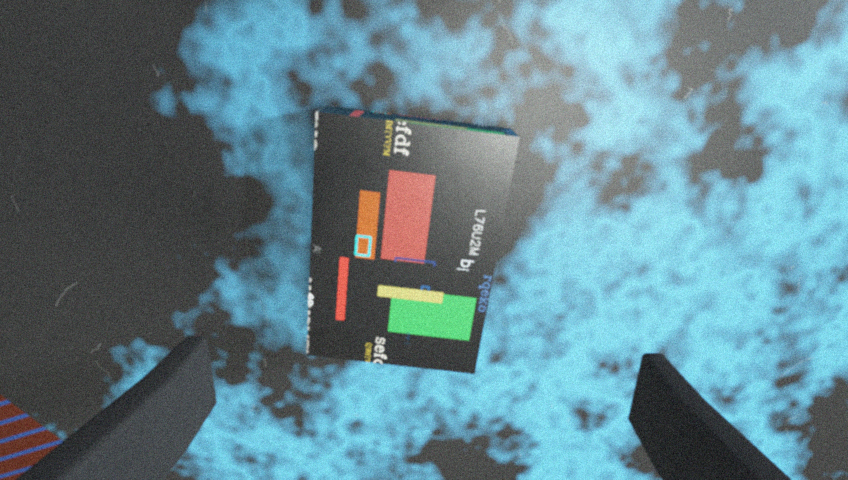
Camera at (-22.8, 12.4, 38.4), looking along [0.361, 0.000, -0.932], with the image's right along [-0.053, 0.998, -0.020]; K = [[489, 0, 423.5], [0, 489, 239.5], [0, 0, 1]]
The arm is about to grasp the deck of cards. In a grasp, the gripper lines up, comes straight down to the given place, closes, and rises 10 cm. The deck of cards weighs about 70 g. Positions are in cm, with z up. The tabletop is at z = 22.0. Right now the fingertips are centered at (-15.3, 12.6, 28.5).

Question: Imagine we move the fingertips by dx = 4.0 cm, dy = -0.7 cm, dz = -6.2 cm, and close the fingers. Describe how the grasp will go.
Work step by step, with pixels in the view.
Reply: Open fingertips: (271, 360) and (534, 370)
Their height above the table: 0.3 cm
Way in: clear.
The fingers overlap it by 1.4 cm from their tips.
They meet a corner or a slope.
That's too steep for friction to hold.
Answer: It slips out as the fingers close.

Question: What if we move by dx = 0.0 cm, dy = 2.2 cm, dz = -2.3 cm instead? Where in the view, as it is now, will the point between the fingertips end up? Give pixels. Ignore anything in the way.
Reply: (499, 334)

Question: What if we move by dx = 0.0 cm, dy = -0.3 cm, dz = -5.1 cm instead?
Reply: (416, 286)
